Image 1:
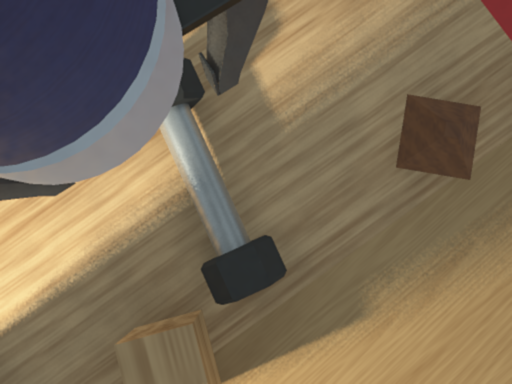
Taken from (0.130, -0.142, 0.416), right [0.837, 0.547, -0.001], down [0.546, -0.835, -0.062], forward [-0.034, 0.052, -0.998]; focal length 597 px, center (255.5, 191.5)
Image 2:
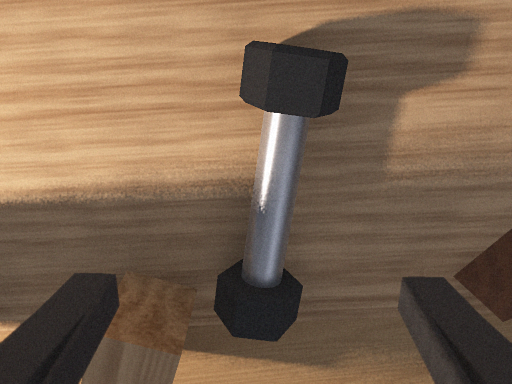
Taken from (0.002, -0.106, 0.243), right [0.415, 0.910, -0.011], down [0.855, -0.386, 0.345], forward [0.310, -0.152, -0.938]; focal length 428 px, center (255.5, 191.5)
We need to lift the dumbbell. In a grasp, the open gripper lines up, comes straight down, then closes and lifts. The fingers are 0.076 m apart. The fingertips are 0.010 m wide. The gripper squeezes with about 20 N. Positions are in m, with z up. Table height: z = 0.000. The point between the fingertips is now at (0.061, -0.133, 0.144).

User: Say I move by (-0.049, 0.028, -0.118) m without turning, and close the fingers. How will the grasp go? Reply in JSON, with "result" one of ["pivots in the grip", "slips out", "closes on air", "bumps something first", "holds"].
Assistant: {"result": "slips out"}

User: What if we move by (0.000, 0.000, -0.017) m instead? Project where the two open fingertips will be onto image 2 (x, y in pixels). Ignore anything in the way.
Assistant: (135, 259) and (382, 262)

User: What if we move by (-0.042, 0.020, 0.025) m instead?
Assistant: (49, 141) and (476, 144)

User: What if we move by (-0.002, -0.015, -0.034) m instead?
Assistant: (107, 246) and (325, 248)

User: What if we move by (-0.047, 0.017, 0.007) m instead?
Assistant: (65, 107) and (419, 110)
